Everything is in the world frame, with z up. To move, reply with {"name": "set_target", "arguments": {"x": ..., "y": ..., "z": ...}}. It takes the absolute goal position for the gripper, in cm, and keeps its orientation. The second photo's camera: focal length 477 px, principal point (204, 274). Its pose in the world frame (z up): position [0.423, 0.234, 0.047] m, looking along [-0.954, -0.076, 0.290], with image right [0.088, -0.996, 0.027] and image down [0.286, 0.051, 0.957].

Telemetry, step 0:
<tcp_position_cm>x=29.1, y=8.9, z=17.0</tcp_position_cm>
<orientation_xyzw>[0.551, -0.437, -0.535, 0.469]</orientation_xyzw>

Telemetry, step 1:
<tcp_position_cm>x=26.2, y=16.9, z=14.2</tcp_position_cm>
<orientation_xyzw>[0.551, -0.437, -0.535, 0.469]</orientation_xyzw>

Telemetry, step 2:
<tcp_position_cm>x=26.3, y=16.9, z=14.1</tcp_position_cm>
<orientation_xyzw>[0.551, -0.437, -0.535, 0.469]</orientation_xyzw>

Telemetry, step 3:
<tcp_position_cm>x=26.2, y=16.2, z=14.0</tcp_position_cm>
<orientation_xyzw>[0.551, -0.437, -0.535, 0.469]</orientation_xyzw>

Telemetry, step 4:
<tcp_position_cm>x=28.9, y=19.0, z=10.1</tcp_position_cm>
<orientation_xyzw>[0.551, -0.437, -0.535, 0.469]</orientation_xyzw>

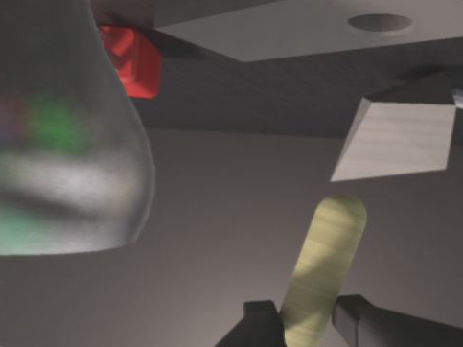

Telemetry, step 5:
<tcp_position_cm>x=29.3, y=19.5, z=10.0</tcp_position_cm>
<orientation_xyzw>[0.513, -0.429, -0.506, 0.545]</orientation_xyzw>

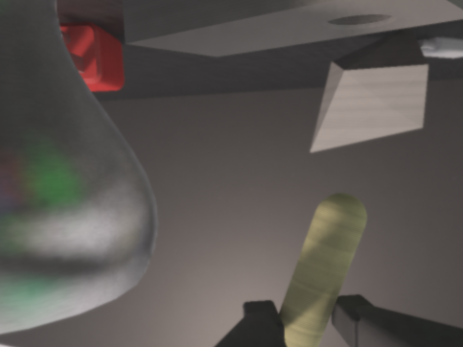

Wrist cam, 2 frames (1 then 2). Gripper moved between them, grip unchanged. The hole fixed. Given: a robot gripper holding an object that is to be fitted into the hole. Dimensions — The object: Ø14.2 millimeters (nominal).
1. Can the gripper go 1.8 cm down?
{"name": "set_target", "arguments": {"x": 29.3, "y": 19.5, "z": 8.2}}
